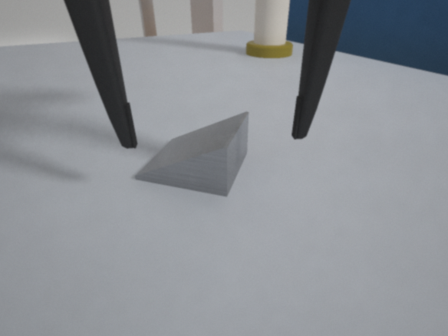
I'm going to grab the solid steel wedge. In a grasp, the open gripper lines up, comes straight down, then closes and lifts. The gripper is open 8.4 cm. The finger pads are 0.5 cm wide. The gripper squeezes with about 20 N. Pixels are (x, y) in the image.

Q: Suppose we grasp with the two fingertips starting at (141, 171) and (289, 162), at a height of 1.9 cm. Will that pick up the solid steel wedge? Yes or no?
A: No
